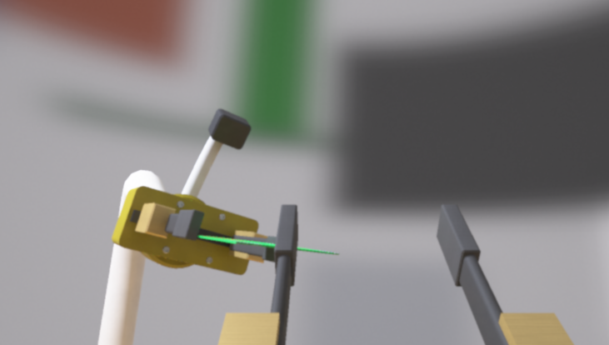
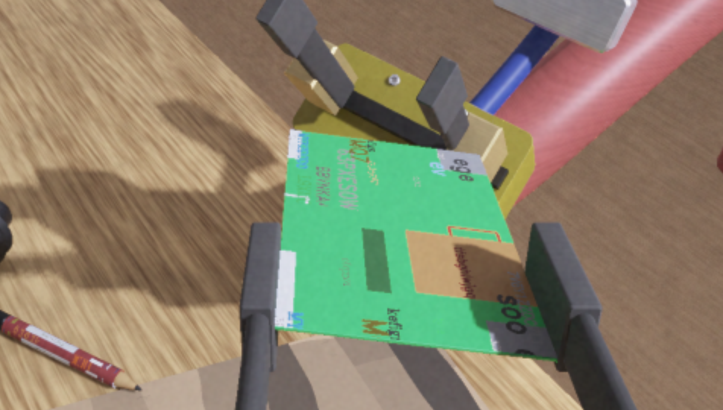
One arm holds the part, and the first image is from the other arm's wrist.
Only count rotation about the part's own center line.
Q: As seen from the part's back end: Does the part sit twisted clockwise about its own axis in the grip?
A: Yes

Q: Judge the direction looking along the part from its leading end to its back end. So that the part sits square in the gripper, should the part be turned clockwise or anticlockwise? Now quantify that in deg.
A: Clockwise, 8.3 degrees
